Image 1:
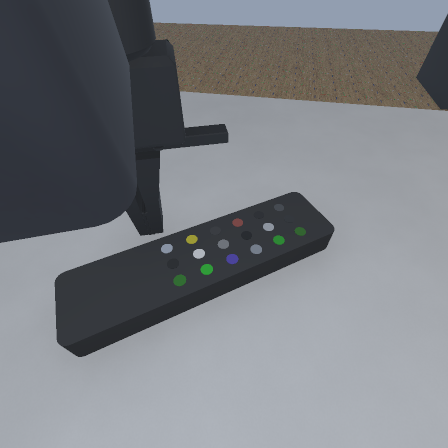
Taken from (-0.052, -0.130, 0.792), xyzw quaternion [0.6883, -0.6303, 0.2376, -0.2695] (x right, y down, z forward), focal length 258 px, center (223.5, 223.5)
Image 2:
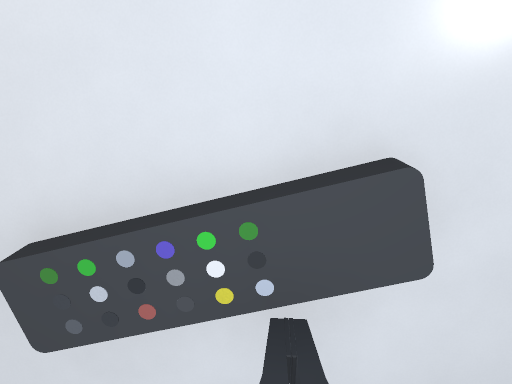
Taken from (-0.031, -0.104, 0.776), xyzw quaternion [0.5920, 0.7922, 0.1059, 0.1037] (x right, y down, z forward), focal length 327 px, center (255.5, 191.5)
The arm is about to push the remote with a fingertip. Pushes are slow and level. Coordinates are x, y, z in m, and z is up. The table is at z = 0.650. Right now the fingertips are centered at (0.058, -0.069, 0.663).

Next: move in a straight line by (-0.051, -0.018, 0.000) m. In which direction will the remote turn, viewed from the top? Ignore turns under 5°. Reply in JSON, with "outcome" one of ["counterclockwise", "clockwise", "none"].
{"outcome": "counterclockwise"}

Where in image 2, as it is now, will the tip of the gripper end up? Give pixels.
(282, 208)

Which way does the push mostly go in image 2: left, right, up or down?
up
